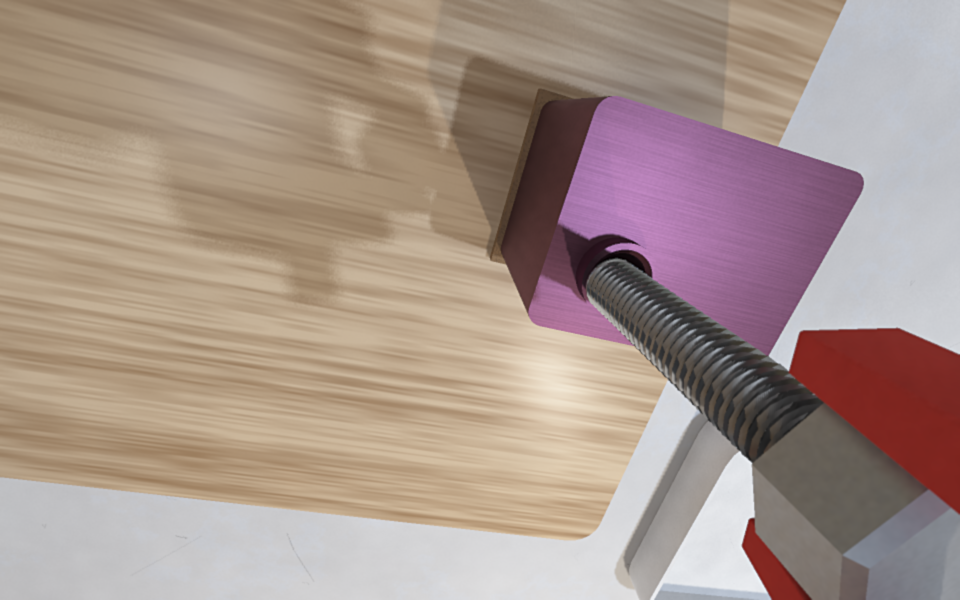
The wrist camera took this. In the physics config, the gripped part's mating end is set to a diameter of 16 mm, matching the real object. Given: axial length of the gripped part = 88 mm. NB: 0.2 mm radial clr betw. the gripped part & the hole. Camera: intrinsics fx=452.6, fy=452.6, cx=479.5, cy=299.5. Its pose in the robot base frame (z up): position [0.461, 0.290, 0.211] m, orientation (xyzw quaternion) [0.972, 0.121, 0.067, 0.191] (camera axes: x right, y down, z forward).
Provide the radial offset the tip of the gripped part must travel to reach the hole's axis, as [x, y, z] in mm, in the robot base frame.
[3.6, 0.9, 0.0]
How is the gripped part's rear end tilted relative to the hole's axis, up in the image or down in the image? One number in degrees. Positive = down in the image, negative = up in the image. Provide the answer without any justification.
0
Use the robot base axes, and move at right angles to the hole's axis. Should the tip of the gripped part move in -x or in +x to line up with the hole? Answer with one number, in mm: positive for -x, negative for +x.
-4
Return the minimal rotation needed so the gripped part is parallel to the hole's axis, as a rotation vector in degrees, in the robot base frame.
[1, -5, 0]
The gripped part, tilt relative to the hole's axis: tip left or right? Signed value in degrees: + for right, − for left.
-5
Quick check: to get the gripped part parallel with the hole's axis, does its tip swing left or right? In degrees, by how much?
Right, 5°
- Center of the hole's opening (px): (620, 281)
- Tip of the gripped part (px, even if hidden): (610, 283)
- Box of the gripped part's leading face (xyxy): [586, 259, 634, 306]
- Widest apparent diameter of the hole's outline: 58 px
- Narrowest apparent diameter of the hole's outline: 49 px
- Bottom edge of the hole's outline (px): (617, 306)
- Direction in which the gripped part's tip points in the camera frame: [-0.17, -0.39, 0.90]
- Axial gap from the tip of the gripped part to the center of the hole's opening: 2 mm
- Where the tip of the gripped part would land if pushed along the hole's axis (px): (608, 281)
